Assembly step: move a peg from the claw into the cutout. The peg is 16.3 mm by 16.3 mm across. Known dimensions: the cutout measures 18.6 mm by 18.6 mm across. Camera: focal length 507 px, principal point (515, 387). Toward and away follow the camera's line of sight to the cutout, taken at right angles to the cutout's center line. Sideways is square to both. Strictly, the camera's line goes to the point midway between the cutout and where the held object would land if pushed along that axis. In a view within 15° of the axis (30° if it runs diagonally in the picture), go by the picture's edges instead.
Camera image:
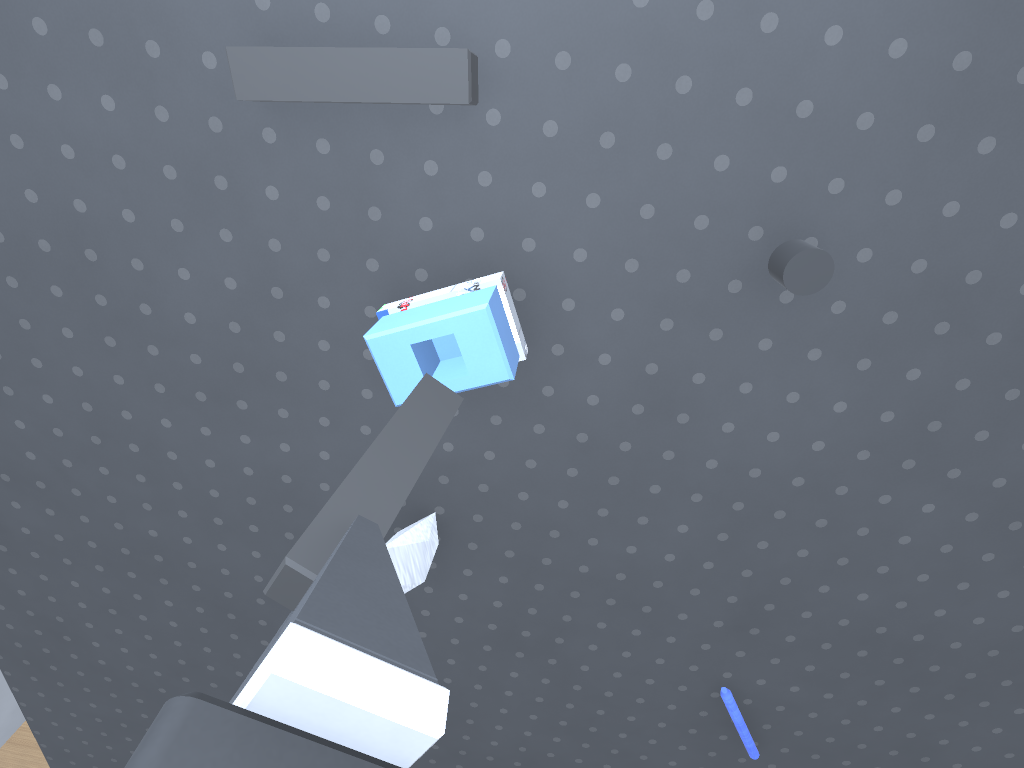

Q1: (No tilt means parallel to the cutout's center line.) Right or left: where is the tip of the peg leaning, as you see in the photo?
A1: right

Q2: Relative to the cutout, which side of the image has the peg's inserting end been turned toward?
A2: Right

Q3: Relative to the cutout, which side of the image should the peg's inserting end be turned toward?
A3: Left

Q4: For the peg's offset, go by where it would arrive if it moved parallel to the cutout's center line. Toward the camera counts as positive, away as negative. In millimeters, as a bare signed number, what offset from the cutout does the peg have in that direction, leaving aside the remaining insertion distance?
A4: -4.4

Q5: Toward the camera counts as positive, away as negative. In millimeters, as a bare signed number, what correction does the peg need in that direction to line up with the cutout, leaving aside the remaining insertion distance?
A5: 4.4

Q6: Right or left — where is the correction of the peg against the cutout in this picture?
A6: Left

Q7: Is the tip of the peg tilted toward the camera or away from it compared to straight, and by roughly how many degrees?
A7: Toward the camera, 5°

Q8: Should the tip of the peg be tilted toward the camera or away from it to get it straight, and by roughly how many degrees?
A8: Away from the camera, 5°
